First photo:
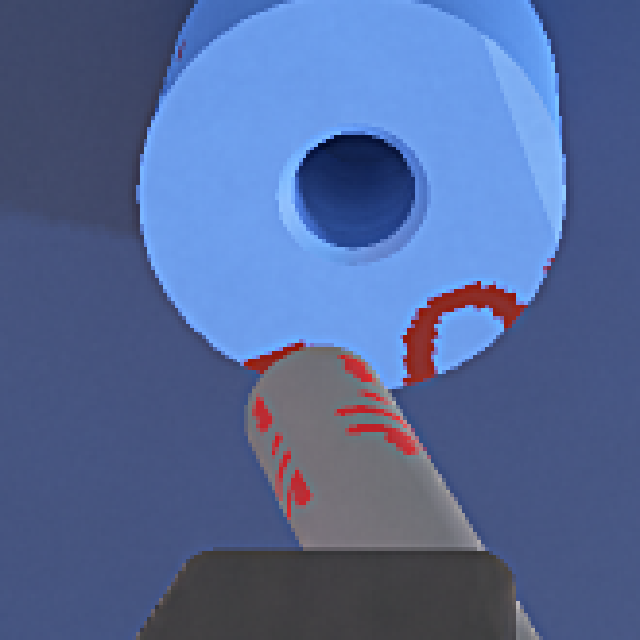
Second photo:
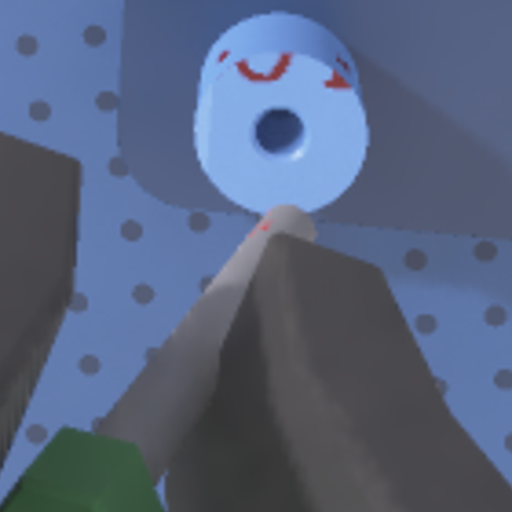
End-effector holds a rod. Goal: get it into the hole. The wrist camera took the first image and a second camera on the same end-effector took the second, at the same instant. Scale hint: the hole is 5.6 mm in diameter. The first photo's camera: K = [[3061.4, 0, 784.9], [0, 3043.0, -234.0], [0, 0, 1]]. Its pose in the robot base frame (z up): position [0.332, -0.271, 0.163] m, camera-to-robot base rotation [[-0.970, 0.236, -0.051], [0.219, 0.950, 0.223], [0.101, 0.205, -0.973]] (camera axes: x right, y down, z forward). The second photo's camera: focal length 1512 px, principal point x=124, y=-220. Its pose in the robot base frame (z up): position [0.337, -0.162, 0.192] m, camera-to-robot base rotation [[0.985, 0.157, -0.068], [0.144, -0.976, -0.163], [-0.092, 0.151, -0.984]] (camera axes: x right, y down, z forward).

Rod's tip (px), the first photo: x=314, y=408
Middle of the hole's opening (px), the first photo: x=353, y=195
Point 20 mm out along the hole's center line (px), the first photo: x=334, y=368
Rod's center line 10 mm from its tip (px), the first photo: x=376, y=522
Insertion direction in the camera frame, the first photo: [-0.10, -0.21, 0.97]
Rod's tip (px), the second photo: x=288, y=230
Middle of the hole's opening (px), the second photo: x=280, y=134
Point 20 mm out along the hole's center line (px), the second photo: x=282, y=211
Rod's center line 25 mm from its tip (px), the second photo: x=219, y=326
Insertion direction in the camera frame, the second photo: [0.09, -0.15, 0.98]
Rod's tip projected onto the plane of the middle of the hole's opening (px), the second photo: x=285, y=136
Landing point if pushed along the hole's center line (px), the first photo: x=339, y=195
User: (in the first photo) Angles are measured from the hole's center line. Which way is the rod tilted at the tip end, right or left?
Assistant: Left
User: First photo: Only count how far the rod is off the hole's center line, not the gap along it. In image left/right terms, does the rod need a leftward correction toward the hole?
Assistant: No
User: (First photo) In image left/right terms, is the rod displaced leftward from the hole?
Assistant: Yes
